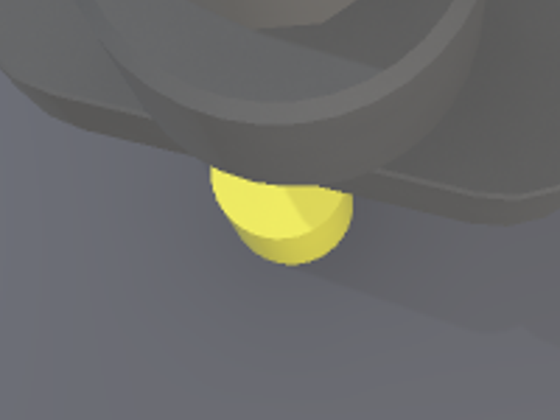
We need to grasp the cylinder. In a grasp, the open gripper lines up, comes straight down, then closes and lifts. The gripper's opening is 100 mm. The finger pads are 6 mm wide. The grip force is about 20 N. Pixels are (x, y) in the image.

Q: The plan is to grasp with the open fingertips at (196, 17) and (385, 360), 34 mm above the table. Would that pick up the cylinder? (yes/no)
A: yes
